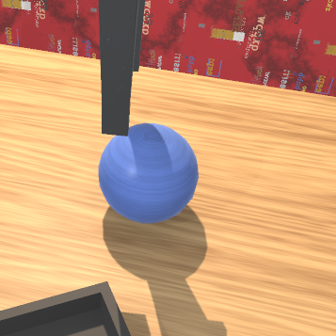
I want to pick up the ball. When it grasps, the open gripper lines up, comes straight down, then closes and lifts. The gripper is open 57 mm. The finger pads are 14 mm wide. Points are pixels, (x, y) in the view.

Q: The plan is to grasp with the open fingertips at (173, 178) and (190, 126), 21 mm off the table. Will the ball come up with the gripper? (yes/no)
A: no
